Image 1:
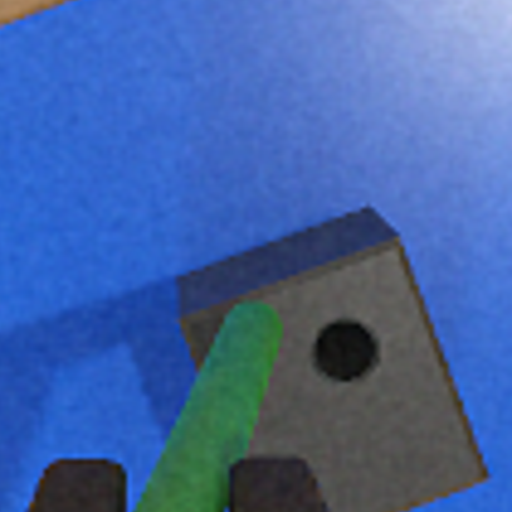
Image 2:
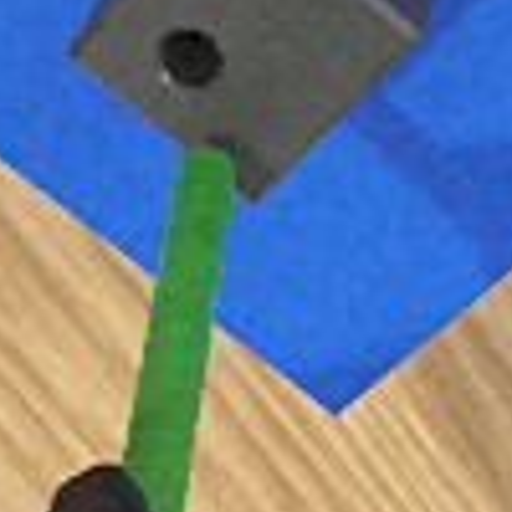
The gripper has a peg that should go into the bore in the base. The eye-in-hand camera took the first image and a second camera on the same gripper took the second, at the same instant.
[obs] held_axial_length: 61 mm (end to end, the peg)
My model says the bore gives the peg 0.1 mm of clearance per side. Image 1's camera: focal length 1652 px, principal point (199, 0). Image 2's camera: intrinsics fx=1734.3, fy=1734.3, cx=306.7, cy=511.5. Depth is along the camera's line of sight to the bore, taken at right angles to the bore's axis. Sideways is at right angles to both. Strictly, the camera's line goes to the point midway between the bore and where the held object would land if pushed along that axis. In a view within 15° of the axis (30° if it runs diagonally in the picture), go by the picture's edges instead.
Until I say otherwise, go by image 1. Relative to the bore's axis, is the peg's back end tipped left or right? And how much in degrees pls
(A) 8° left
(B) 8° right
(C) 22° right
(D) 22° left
A
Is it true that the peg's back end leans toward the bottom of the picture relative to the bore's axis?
Yes
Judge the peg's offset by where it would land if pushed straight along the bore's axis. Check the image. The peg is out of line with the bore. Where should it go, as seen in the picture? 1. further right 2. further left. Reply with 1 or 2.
1
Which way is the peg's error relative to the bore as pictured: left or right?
Left
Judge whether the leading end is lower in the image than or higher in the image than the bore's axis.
Higher
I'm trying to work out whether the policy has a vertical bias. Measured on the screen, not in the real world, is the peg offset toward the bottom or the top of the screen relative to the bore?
Top
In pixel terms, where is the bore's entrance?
(345, 351)
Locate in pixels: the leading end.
(253, 328)
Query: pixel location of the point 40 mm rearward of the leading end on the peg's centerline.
(201, 460)
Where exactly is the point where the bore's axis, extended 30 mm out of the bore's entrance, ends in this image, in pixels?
(385, 430)
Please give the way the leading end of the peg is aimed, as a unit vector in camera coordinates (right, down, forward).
[0.12, -0.04, 0.99]
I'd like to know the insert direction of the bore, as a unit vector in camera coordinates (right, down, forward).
[-0.02, 0.01, 1.00]
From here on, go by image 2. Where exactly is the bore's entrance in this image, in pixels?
(189, 61)
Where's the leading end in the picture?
(207, 166)
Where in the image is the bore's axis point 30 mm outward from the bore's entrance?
(105, 240)
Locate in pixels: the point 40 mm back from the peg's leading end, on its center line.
(154, 475)
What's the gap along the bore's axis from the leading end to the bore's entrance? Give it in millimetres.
3 mm
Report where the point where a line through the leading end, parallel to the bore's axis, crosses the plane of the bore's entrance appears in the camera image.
(214, 150)
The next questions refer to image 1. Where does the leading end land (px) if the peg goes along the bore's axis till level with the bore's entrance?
(252, 322)
